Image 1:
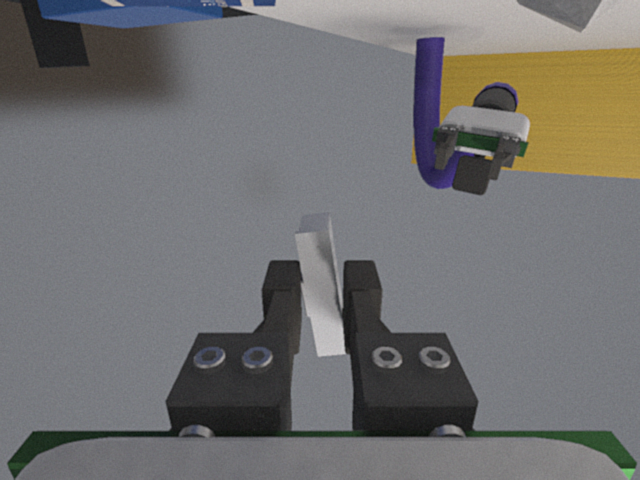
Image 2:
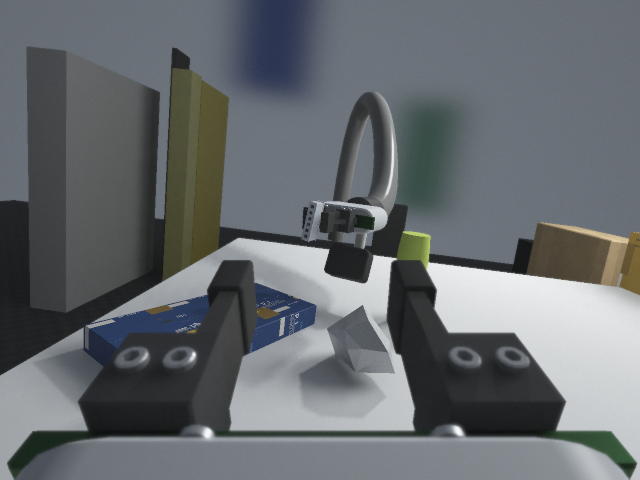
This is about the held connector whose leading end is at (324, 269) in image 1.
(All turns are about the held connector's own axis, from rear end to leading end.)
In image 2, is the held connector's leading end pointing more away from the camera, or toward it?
toward

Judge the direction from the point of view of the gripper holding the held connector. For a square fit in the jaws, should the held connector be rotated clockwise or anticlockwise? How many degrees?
8° clockwise
